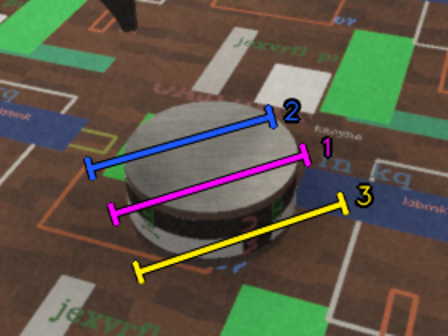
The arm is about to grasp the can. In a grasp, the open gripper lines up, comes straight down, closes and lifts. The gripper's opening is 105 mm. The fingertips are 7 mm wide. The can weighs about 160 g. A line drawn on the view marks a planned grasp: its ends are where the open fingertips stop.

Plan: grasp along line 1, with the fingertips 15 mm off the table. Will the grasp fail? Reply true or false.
false
